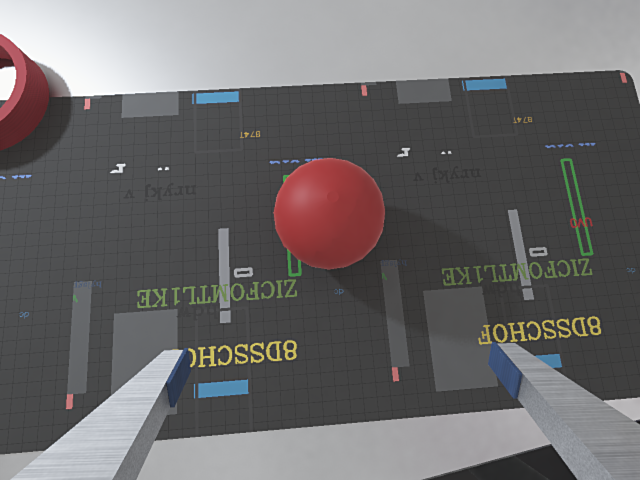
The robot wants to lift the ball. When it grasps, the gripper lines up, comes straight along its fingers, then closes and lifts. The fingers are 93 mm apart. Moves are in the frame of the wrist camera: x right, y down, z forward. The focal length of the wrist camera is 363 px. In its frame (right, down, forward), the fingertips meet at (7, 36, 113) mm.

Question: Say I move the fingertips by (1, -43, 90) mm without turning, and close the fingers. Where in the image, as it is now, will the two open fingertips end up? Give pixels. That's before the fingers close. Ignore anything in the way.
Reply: (250, 229) and (416, 227)

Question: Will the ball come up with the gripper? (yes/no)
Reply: no
